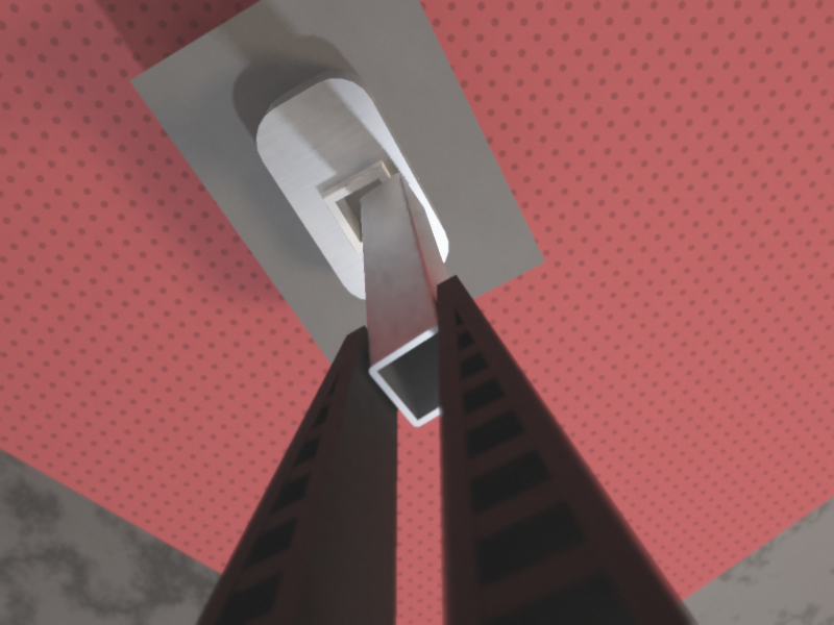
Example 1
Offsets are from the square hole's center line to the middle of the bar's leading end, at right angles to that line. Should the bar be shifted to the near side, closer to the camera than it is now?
No

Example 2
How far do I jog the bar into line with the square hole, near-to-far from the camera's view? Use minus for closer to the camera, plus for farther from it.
+2.6 mm

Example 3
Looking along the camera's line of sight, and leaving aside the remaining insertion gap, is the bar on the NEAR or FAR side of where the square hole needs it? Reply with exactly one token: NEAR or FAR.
NEAR

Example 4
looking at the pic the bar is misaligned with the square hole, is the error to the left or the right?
to the right

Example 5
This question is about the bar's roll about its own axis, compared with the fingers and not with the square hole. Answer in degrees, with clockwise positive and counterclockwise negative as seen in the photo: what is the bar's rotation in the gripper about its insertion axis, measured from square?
-3°

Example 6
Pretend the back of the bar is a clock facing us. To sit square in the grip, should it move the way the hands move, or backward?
It should move the way the hands move, 3°.

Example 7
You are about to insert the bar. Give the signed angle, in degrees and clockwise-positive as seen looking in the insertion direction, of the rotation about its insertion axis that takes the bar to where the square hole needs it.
+6°
